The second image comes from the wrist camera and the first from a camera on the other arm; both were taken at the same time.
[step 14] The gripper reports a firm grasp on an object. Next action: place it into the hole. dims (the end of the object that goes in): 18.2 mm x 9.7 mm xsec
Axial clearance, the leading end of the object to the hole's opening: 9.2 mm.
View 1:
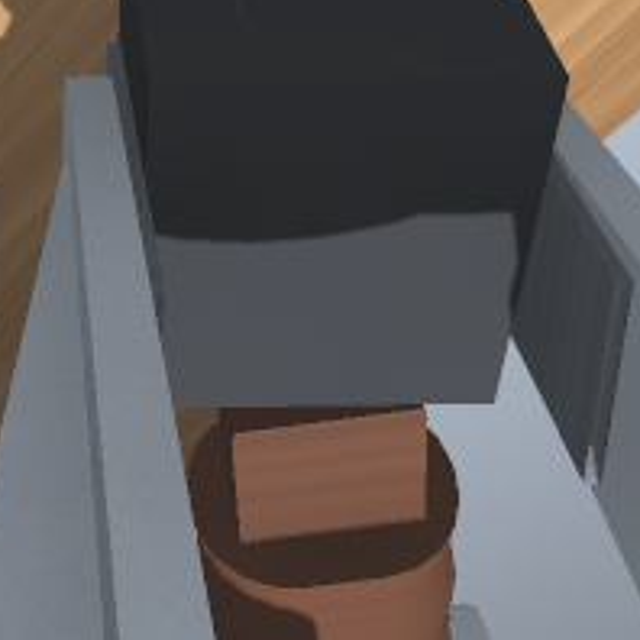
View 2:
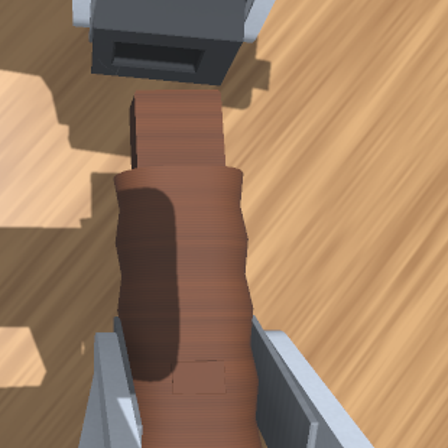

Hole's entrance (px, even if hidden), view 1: (277, 307)
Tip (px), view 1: (316, 376)
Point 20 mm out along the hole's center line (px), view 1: (261, 448)
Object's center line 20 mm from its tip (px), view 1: (320, 497)
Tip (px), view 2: (173, 97)
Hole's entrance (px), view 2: (156, 57)
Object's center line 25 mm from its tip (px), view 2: (179, 210)
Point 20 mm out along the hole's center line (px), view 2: (149, 142)
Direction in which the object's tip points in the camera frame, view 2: [-0.01, -0.98, 0.20]
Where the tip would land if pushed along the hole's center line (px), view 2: (176, 59)
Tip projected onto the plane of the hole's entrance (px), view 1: (325, 309)
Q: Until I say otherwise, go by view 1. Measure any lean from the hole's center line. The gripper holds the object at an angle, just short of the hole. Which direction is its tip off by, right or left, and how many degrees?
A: Left, 6 degrees
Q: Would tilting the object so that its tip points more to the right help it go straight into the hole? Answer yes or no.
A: yes
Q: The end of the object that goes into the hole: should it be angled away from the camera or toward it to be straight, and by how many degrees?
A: Away from the camera, 5°
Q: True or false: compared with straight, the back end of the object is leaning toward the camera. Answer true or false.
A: false
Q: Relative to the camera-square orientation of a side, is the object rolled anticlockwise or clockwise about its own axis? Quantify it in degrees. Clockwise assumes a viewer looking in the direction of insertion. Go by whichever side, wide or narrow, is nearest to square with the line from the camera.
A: 12° clockwise
